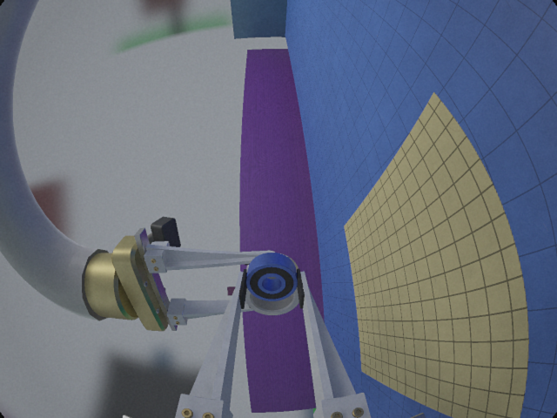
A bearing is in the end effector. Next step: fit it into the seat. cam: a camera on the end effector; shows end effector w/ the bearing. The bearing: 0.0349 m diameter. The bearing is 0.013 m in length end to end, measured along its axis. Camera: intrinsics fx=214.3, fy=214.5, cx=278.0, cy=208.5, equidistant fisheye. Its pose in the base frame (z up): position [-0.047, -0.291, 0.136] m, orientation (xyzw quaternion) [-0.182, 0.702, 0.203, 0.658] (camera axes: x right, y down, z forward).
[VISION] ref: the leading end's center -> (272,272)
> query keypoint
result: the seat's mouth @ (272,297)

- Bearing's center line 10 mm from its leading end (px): (271,281)
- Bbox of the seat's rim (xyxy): [251, 282, 293, 311]
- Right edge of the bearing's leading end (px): (296,272)
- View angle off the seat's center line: 45°
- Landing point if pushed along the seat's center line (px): (272,265)

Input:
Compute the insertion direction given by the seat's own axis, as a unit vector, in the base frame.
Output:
[0.98, 0.18, -0.04]

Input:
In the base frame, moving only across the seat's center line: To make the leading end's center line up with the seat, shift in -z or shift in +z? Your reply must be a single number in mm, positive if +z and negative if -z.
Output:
1

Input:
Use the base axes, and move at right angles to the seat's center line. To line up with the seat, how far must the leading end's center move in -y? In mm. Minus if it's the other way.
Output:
-34

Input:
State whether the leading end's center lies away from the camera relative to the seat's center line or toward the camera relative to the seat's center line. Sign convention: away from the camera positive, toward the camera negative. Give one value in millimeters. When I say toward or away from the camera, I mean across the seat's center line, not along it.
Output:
-34

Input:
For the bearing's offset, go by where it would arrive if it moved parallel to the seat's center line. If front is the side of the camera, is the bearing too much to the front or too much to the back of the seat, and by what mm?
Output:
Too much to the front, 34 mm.

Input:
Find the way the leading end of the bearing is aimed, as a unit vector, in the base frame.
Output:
[0.99, 0.16, -0.05]

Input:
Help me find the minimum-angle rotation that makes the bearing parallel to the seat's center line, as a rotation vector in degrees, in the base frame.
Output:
[0, -1, 1]
